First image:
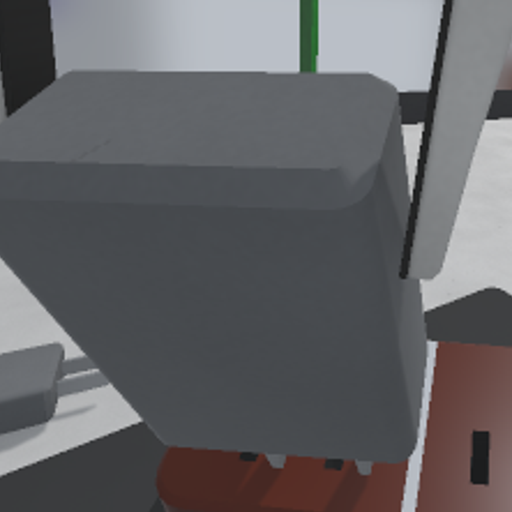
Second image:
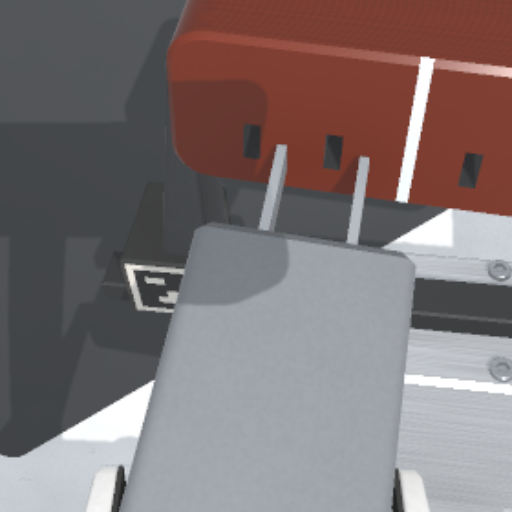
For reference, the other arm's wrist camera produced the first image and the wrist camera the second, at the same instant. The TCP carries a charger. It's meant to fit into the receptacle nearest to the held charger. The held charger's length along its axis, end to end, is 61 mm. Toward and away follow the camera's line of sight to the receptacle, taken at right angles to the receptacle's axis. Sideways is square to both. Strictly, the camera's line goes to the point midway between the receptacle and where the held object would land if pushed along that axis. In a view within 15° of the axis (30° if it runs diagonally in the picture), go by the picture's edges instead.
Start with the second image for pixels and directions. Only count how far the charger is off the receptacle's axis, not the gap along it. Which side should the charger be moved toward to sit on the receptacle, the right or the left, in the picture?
left
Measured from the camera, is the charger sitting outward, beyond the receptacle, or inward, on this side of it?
Outward
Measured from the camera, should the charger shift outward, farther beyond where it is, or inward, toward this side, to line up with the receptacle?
Inward
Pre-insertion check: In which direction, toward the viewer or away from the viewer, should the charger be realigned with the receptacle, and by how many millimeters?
Toward the viewer, 0.9 mm
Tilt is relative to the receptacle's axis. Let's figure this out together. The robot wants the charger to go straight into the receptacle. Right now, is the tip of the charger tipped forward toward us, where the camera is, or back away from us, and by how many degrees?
Forward toward us, 10 degrees.
